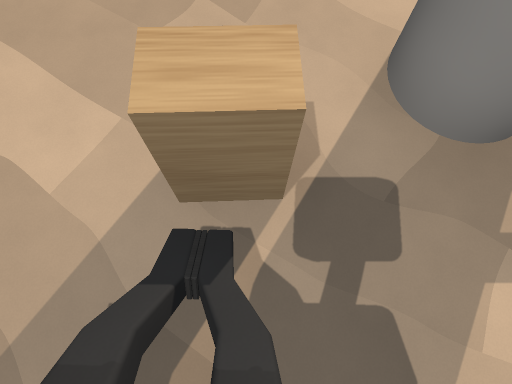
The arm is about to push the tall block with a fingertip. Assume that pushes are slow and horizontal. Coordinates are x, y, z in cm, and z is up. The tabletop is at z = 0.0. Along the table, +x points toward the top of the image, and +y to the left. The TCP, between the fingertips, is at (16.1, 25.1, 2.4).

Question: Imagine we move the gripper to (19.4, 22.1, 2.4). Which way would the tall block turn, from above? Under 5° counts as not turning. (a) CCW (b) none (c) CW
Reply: a

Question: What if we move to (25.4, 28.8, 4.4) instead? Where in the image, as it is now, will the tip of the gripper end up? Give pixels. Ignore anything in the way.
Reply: (123, 18)

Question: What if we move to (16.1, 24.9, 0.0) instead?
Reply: (213, 252)

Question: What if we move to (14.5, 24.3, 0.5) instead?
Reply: (224, 287)

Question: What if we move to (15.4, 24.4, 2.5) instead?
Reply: (218, 257)
